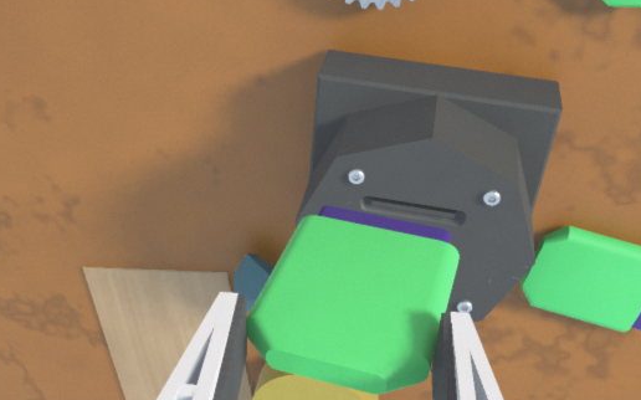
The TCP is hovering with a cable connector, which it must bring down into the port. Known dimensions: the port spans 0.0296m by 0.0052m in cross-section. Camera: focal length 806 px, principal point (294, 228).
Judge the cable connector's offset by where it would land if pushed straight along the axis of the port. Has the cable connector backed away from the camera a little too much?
No

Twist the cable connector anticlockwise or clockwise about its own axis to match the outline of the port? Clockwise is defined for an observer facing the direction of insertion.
clockwise

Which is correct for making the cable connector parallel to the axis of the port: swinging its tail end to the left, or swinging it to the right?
right

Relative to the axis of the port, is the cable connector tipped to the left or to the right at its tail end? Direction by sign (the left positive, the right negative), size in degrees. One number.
6.8

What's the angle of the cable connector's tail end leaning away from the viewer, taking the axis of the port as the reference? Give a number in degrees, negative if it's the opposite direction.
-0.2
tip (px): (384, 225)
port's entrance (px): (413, 210)
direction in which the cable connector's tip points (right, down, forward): [0.31, -0.55, 0.78]
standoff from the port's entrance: 4.44 cm
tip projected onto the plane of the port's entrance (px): (402, 129)
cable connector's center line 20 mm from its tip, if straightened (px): (374, 282)
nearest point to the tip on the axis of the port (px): (398, 314)
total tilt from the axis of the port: 6.8 deg
